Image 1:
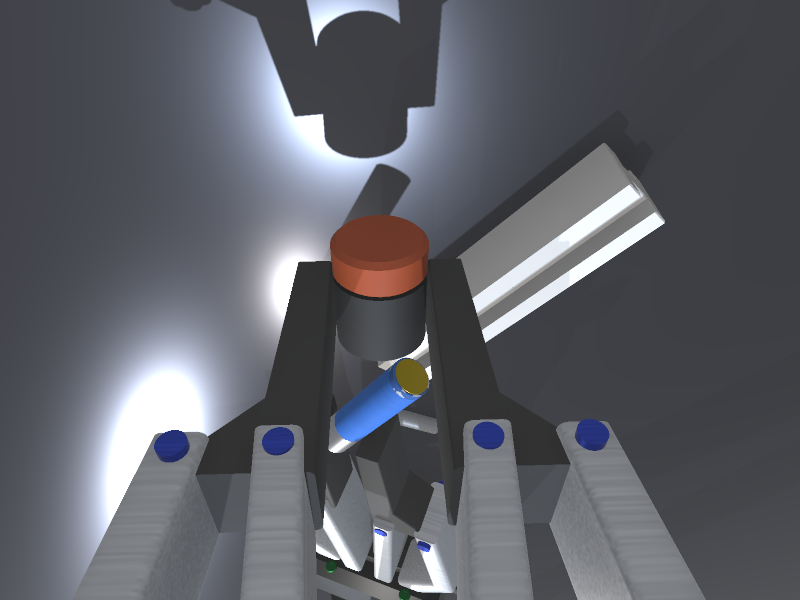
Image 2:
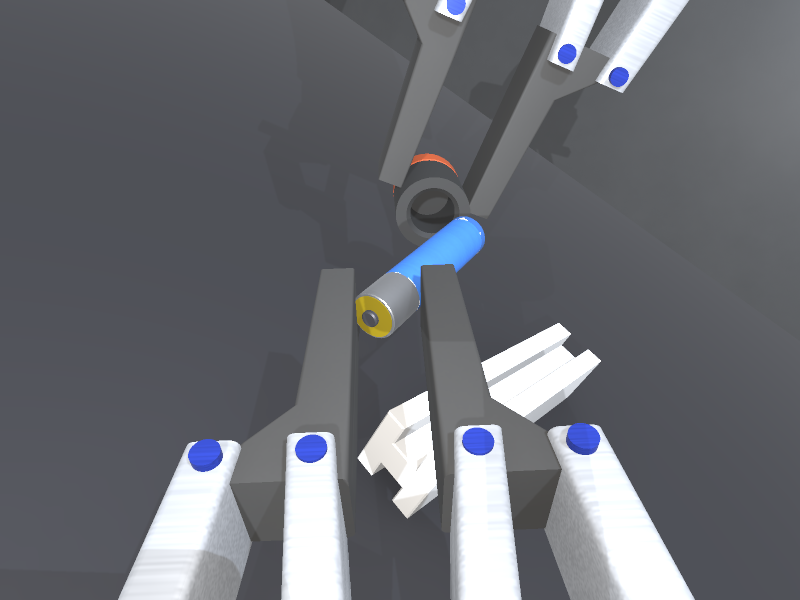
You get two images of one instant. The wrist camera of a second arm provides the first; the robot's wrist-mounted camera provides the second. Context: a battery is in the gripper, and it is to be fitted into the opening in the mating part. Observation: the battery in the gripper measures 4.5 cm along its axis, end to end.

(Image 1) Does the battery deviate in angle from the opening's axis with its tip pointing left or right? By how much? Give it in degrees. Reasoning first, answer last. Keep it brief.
Tip at (412, 376)
30 mm back along its center line: (356, 419)
If it were straight, that would be at (410, 451)
The difference has a component of 54.2 px left
At about 3.56 px/mm, that's 54.2 / 3.56 = 15.2 mm
Its rear end leans asin(15.2 / 30) = 30° that way, so its tip points right
Answer: right, 30°

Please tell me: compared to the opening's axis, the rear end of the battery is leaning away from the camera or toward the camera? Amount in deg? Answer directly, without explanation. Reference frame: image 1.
away, 16°

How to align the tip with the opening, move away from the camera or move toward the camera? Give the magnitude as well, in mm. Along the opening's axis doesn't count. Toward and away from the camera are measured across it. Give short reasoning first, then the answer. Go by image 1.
Image 1: tip at (412, 376), opening at (381, 330)
Image 2: tip at (466, 235), opening at (432, 213)
Let g be the gap along the axis, d the offset away from image 1's camera, and s the offset to the right in image 1
s ≈ 7.4 mm
In image 1 it looks 11.4 mm out along the axis: 0.75 g - 0.66 d + 0.02 s = 11.4
In image 2 it looks 7.5 mm out along the axis: 0.36 g + 0.76 d + 0.54 s = 7.5
Solving: g = 13.5 mm, d = -1.8 mm
Answer: away, 1.8 mm
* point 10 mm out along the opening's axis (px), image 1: (382, 361)
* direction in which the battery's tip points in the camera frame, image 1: [0.51, -0.49, -0.71]
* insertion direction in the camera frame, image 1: [0.00, -0.77, -0.64]
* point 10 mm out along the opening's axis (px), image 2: (436, 227)
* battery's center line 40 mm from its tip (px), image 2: (382, 307)
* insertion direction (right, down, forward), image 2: [-0.04, -0.50, 0.87]
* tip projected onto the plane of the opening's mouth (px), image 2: (459, 216)
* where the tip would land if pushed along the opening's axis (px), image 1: (413, 335)
